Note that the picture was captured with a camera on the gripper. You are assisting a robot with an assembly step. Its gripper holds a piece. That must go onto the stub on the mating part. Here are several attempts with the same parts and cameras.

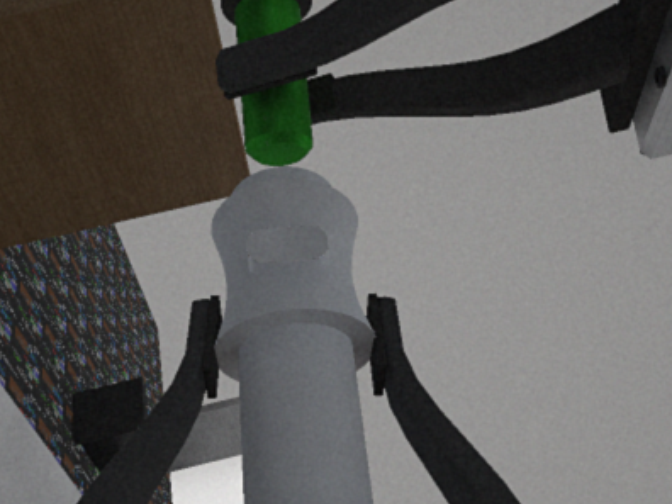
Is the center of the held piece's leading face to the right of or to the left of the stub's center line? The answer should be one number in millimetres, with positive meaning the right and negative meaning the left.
0
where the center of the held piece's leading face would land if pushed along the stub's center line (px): [279, 167]
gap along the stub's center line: 10 mm

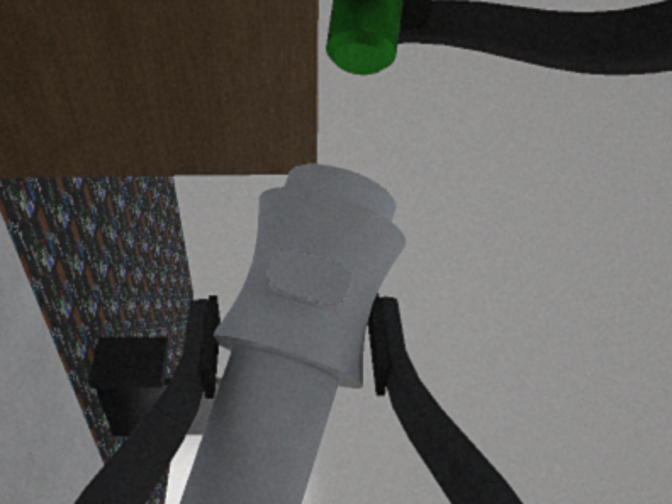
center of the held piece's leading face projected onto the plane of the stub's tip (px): [357, 75]
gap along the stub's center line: 31 mm

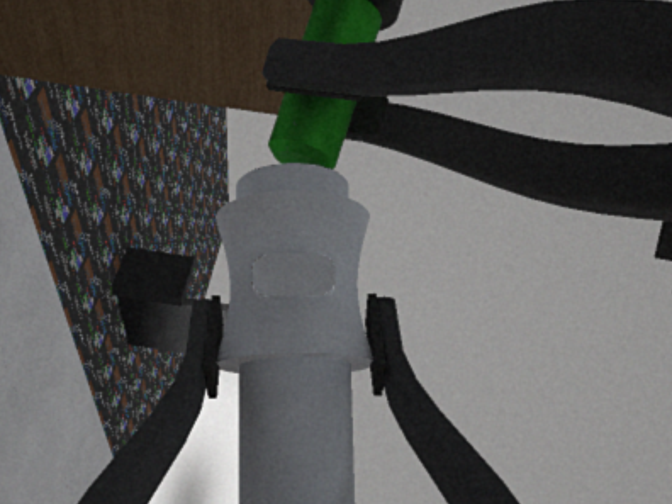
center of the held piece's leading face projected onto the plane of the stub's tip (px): [299, 166]
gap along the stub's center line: 5 mm

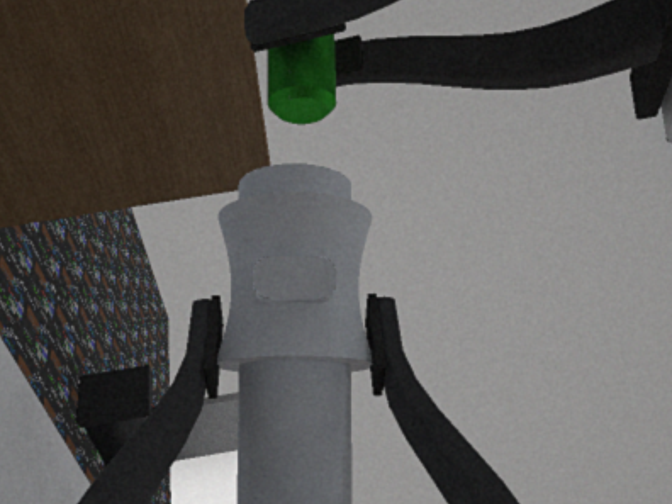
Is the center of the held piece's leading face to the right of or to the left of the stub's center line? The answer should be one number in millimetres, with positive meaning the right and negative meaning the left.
-2
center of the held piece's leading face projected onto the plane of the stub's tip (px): [294, 110]
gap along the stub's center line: 20 mm

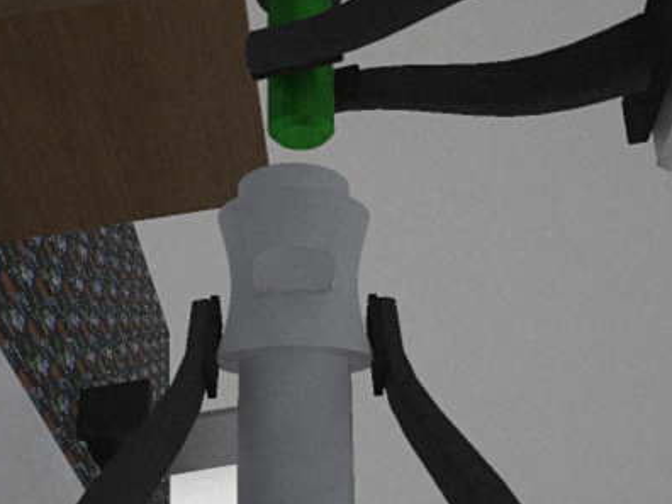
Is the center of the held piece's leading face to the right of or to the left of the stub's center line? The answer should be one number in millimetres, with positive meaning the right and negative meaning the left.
-2
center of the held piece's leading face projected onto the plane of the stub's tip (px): [293, 132]
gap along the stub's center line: 15 mm

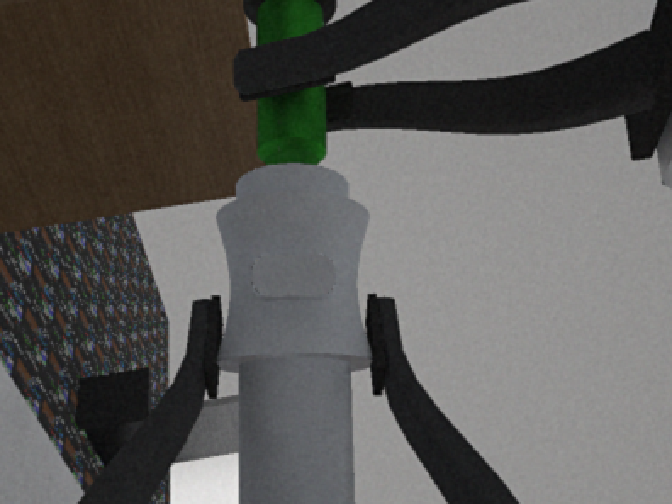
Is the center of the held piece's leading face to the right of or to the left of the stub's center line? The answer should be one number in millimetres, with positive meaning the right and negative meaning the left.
0
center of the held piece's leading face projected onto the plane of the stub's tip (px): [292, 161]
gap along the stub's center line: 7 mm
